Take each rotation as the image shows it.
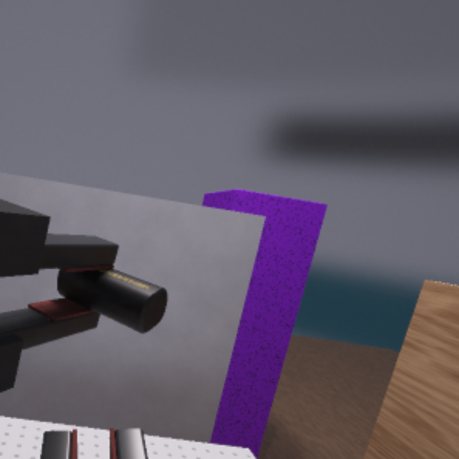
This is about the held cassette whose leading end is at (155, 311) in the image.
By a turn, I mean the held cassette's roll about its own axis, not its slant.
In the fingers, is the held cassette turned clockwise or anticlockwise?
Anticlockwise
